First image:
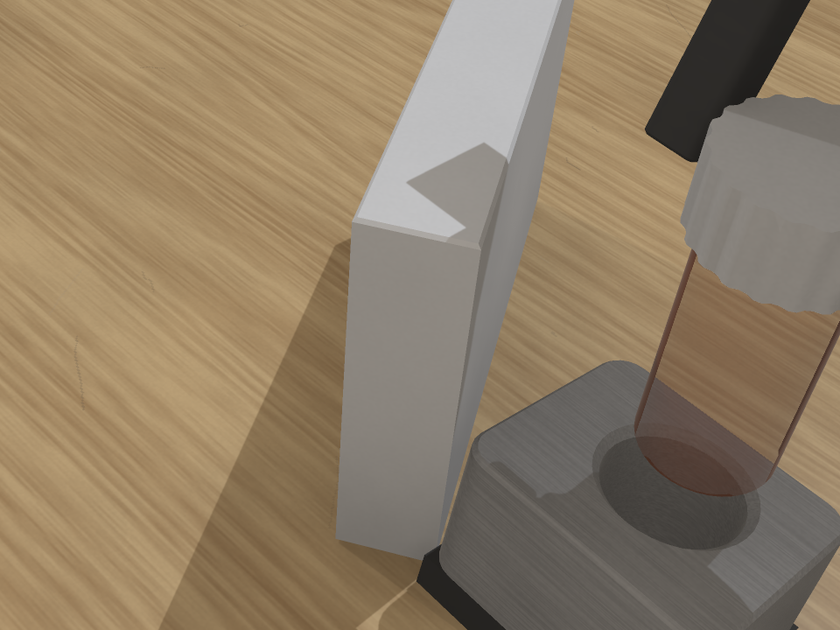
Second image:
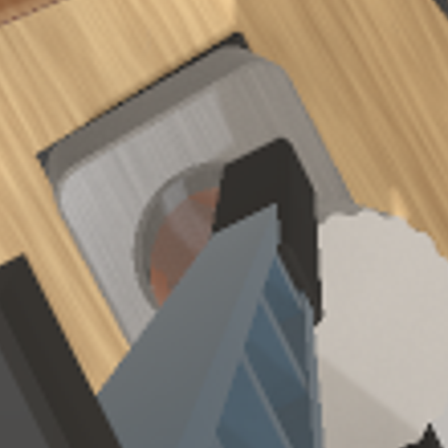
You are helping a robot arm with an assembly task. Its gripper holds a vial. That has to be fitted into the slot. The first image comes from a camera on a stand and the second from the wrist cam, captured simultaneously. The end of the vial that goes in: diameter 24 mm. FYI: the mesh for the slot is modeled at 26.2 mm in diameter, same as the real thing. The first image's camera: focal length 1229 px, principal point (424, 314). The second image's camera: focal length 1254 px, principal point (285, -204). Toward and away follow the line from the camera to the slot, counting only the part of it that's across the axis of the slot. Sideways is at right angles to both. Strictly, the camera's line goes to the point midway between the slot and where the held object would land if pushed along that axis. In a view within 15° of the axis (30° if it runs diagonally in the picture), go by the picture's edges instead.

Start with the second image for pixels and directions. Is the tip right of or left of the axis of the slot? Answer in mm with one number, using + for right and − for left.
-2
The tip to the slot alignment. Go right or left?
Right
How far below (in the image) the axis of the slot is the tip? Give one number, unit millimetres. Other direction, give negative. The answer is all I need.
0
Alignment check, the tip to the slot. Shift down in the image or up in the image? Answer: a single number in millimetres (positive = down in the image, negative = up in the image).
0
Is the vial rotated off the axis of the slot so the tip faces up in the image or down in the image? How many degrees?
Down, 4.8°
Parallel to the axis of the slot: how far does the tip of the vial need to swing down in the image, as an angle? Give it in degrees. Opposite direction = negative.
-4.8
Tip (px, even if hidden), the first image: (704, 441)
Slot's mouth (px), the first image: (676, 483)
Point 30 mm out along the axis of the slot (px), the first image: (737, 350)
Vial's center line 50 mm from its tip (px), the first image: (798, 209)
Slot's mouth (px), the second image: (217, 247)
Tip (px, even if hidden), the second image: (218, 261)
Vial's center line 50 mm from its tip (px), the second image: (333, 322)
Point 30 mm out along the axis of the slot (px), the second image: (253, 295)
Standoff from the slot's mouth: 10 mm
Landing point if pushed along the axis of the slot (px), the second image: (207, 246)
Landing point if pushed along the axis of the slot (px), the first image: (685, 483)
